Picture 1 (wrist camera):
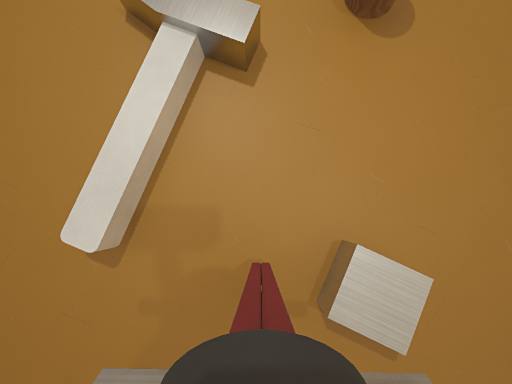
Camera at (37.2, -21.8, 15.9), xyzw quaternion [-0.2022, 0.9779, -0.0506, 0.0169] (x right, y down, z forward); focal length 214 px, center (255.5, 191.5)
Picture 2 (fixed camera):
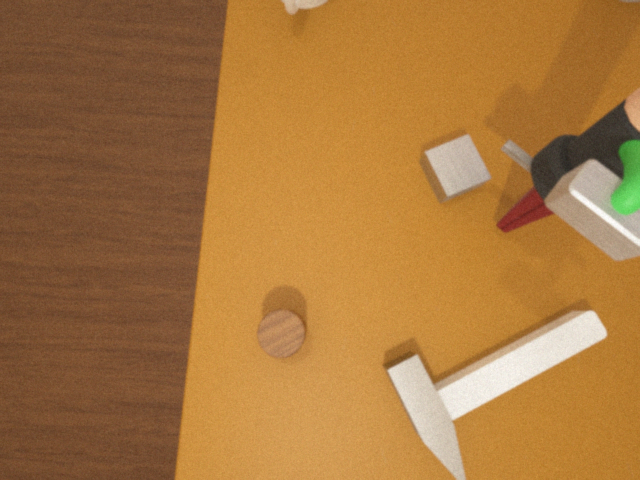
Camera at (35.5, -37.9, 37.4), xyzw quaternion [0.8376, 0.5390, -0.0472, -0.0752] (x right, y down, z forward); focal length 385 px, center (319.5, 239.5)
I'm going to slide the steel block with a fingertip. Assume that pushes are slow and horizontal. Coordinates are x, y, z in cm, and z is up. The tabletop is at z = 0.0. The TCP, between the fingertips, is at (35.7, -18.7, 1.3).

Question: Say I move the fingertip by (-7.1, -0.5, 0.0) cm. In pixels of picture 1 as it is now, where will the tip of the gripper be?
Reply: (365, 305)

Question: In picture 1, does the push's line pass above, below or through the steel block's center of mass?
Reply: Below it

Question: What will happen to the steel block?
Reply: It slides, and turns counterclockwise by about 40° (seen from above).

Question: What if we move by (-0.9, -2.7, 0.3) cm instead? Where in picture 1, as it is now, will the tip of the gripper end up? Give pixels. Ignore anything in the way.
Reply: (289, 235)

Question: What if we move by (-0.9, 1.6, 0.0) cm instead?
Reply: (263, 296)
